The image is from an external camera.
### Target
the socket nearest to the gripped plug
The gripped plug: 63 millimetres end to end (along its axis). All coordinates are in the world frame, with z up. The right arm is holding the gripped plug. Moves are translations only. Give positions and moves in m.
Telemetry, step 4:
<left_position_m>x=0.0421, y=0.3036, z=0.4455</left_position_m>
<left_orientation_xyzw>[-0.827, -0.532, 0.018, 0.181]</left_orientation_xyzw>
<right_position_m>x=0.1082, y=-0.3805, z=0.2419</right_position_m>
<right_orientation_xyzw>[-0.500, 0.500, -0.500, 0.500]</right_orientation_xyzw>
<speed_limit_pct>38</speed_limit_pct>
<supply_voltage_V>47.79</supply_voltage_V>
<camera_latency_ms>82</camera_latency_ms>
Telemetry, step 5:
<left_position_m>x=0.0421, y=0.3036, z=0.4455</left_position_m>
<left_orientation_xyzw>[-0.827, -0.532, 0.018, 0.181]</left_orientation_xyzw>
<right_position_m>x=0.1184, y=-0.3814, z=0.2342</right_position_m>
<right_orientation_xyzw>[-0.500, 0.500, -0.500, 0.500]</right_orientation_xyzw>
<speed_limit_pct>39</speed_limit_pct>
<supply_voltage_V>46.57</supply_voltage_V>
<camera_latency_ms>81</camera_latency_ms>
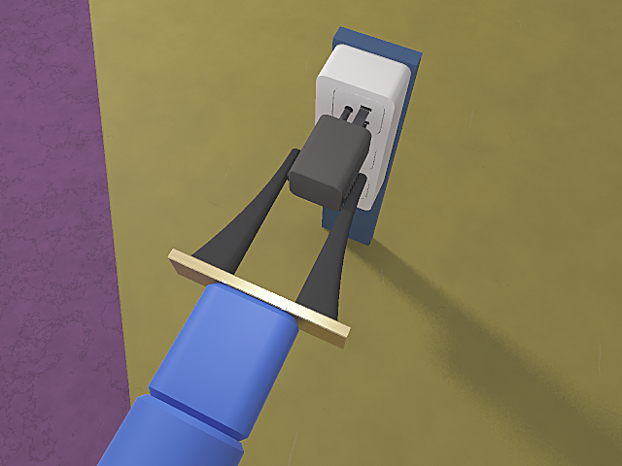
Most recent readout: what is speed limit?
39%
